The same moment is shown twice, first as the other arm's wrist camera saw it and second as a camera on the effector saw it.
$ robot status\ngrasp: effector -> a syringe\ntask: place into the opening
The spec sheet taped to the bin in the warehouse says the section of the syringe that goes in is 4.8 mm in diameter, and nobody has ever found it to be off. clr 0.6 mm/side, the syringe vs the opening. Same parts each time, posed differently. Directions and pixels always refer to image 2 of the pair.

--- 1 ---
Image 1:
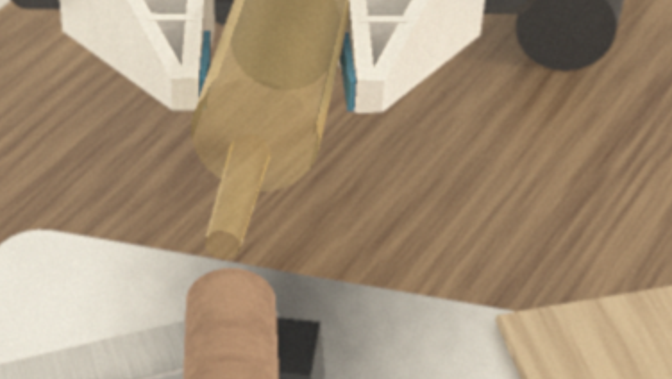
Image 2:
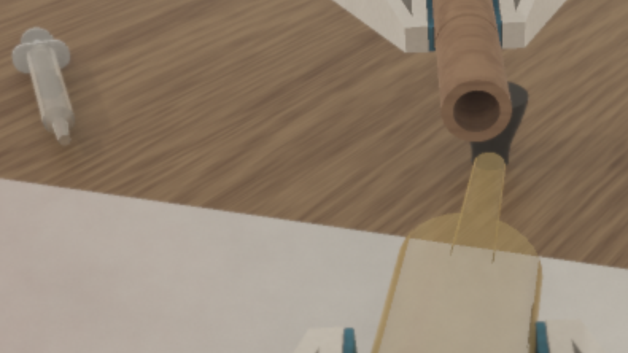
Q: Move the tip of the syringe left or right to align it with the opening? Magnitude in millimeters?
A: Left, 1 mm
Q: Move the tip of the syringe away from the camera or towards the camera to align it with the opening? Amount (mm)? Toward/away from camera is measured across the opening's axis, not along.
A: Towards, 2 mm
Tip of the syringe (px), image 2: (489, 165)
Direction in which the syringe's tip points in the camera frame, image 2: [0.15, -0.62, 0.77]

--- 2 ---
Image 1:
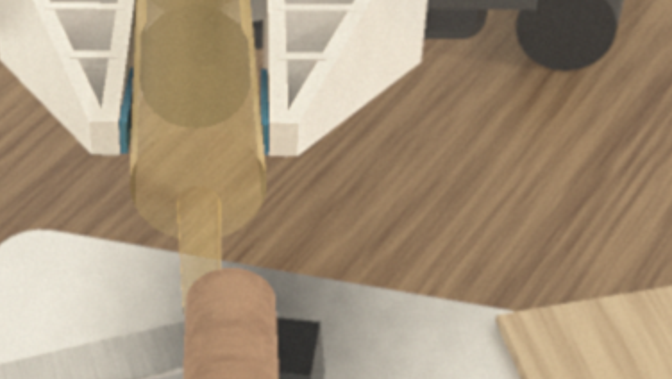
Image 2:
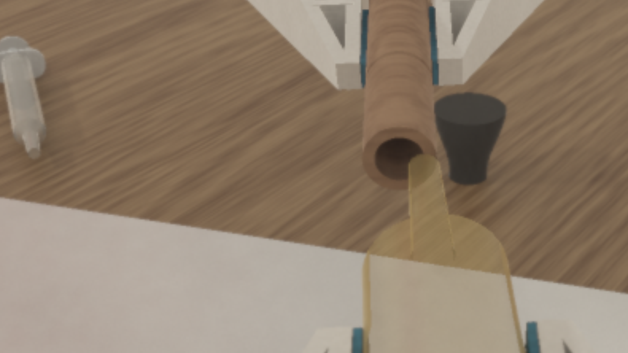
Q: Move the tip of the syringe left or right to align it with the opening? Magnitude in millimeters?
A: Left, 3 mm
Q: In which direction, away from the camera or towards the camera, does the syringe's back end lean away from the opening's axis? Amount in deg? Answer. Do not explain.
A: 0°
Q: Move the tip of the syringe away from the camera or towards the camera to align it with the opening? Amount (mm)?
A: Towards, 1 mm
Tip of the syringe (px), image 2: (424, 167)
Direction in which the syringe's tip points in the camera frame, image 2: [-0.06, -0.62, 0.79]

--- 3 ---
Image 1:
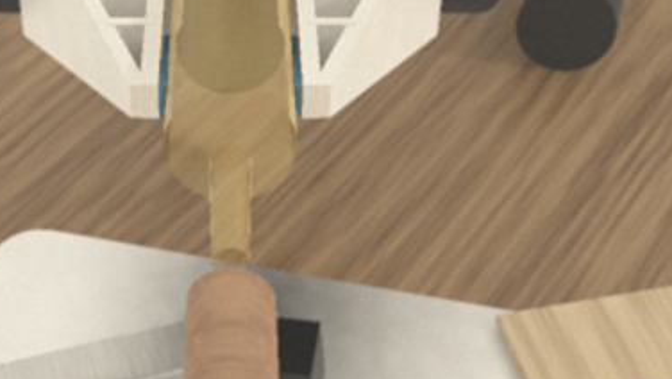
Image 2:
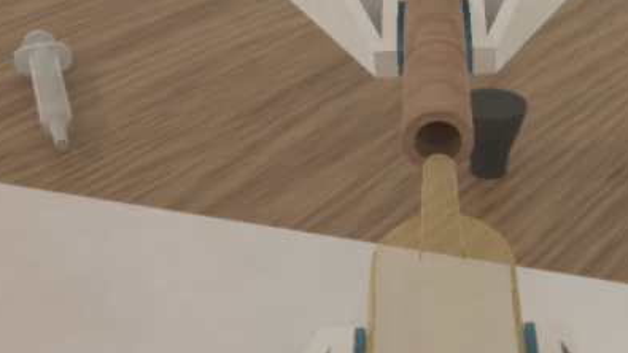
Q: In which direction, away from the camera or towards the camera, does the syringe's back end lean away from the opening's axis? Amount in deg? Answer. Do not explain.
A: 0°
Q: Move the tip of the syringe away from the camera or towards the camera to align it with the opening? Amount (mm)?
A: 0 mm
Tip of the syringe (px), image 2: (439, 167)
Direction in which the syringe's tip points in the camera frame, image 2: [-0.02, -0.62, 0.79]

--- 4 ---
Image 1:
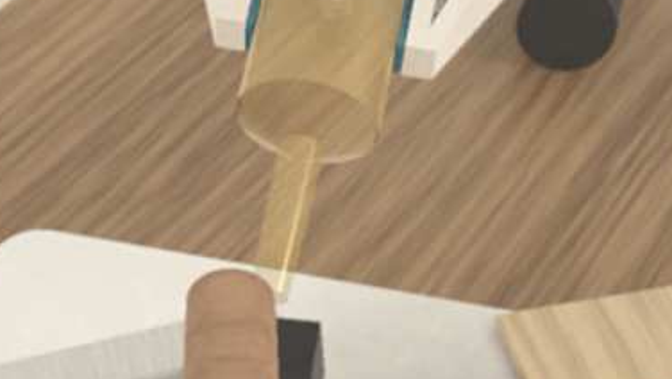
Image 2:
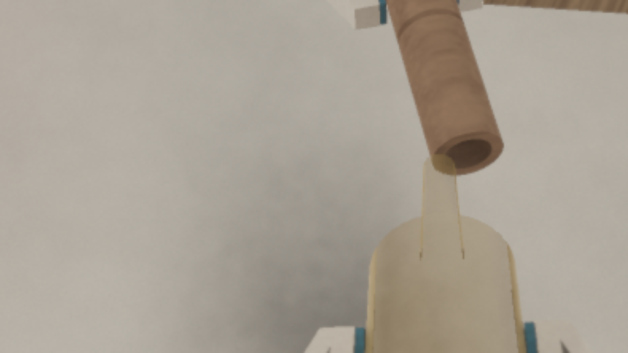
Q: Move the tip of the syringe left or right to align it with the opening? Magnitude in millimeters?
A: Right, 4 mm
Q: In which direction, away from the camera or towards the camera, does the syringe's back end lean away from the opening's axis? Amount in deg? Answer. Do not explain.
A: Towards, 26°
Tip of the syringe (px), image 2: (439, 167)
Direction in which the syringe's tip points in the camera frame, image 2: [-0.02, -0.62, 0.79]

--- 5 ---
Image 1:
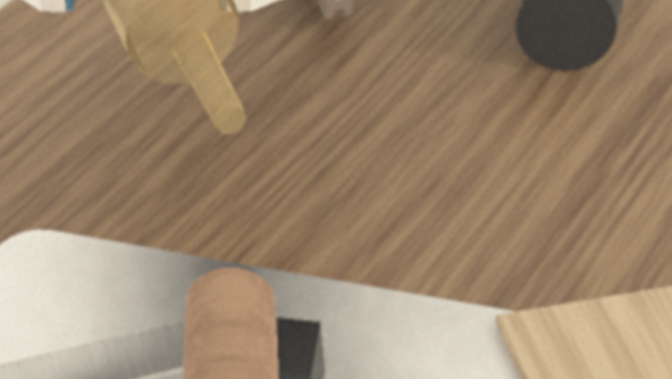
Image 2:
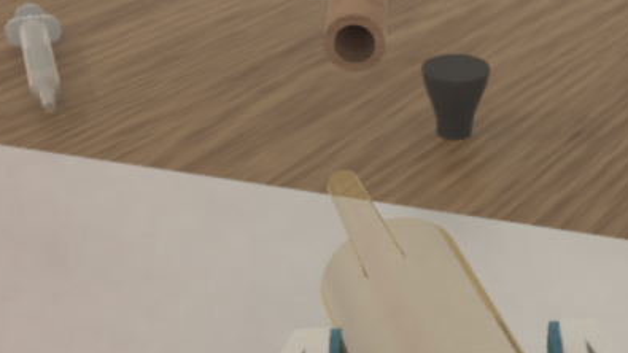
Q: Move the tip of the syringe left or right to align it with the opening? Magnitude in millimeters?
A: 0 mm
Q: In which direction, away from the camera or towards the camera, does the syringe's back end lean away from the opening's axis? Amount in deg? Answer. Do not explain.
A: Towards, 5°
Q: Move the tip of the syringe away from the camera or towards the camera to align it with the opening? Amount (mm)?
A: Towards, 1 mm
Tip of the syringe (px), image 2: (342, 183)
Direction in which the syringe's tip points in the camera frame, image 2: [-0.32, -0.55, 0.77]
